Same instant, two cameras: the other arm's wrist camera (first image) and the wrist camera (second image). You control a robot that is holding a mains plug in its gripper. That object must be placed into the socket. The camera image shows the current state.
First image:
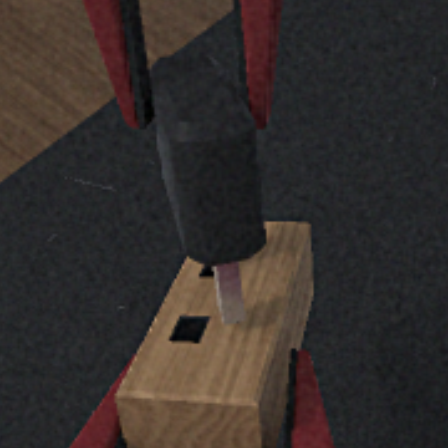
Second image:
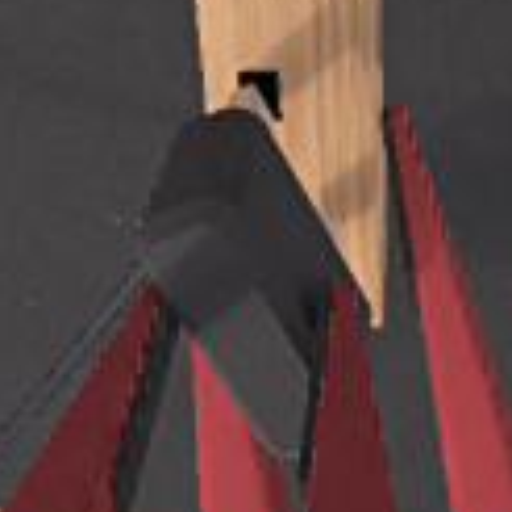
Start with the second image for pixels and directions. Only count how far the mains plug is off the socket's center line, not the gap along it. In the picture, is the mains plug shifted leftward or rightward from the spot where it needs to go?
It's shifted rightward.
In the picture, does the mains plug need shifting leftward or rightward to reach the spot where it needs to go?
It needs shifting leftward.
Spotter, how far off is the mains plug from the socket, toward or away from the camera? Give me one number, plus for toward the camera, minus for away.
+1.6 mm
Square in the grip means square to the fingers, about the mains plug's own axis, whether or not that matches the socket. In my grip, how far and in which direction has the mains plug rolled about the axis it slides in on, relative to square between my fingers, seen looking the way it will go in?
24° counterclockwise
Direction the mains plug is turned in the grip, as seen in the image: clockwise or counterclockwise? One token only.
counterclockwise
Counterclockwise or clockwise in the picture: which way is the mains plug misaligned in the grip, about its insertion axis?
counterclockwise
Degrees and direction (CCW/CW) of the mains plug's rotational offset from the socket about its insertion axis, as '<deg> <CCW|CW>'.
24 CCW
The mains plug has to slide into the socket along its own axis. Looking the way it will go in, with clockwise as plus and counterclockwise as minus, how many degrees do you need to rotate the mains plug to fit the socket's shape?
+24°
